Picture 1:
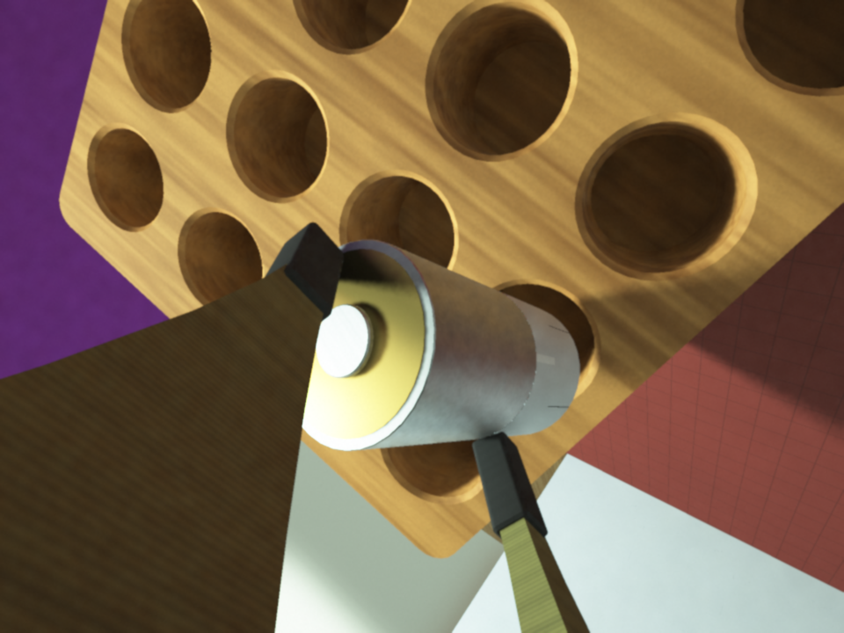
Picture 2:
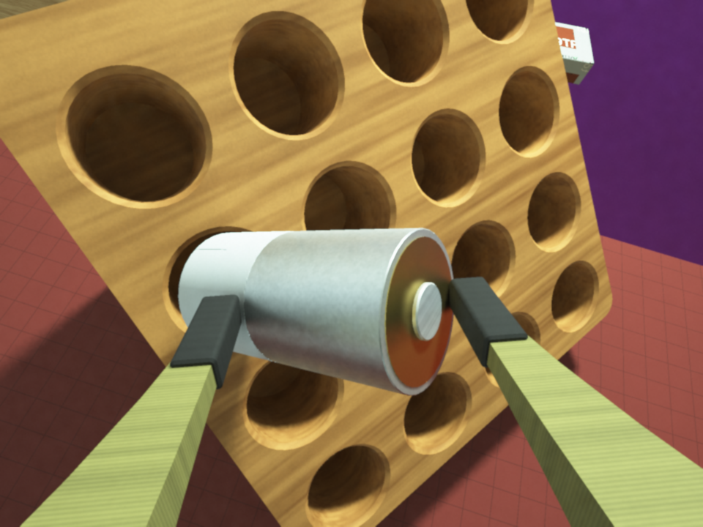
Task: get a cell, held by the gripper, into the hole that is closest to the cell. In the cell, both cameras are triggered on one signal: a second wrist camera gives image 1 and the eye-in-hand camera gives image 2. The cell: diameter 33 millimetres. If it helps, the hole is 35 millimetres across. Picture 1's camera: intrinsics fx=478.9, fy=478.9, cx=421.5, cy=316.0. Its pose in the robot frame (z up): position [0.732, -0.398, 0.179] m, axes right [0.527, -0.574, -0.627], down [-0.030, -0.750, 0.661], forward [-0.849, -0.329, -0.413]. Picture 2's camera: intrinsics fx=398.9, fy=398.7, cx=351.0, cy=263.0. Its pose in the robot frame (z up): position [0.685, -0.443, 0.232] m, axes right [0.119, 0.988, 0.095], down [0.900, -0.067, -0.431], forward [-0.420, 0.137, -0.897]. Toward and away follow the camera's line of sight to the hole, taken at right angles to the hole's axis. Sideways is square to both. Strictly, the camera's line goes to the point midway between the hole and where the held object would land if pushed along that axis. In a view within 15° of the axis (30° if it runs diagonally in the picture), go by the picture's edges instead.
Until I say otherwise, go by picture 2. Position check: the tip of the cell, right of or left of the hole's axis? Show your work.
Leading end at [231, 290], hole at [228, 286]
Gap along the axis ≈ 12.8 mm
Pushed straight in, it lands at [223, 281]
Its miss has a component of 4.4 px left
Scale that way ≈ 3.26 px/mm
Offset = 4.4 / 3.26 = 1.3 mm
Answer: left

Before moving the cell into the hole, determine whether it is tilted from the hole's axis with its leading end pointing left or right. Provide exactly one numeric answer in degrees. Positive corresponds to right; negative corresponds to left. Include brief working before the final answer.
Leading end at [231, 290]
50 mm back along its center line: [377, 306]
If it were straight, that would be at [282, 346]
The difference has a component of 108.1 px right
At about 4.69 px/mm, that's 108.1 / 4.69 = 23.0 mm
Its rear end leans asin(23.0 / 50) = 27° that way, so its leading end points left
Answer: -27

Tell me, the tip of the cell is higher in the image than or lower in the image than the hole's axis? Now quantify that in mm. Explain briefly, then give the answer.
Leading end at [231, 290], hole at [228, 286]
Gap along the axis ≈ 12.8 mm
Pushed straight in, it lands at [223, 281]
Its miss has a component of 4.8 px up in the image
Scale that way ≈ 3.08 px/mm
Offset = 4.8 / 3.08 = 1.6 mm
Answer: higher, 1.6 mm

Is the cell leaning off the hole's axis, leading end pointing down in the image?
yes
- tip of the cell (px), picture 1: [516, 369]
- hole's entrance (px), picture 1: [528, 346]
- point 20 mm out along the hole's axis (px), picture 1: [513, 372]
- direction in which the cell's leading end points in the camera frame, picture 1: [0.59, 0.16, 0.79]
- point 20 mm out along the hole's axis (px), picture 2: [241, 300]
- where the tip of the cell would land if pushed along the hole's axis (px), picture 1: [525, 352]

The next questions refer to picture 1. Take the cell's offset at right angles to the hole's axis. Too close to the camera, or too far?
Too far.
